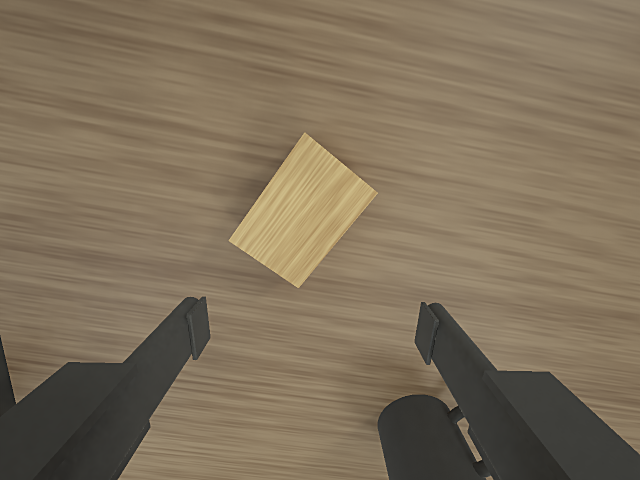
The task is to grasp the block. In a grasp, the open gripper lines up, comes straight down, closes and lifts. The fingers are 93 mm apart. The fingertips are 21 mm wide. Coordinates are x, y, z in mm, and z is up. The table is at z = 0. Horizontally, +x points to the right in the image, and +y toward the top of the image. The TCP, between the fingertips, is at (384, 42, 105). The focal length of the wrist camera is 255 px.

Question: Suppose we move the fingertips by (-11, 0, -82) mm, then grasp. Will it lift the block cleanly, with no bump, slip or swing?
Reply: No.
